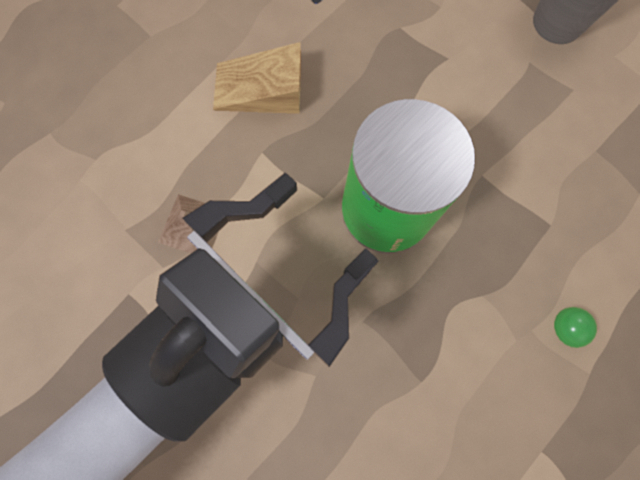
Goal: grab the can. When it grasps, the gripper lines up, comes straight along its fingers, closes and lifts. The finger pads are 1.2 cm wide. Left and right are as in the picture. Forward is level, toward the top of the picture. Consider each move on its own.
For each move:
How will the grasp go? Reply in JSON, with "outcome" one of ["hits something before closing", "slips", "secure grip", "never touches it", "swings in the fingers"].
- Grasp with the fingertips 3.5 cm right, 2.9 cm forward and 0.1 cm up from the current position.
{"outcome": "hits something before closing"}
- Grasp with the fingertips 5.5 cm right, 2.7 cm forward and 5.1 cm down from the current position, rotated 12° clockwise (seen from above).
{"outcome": "hits something before closing"}
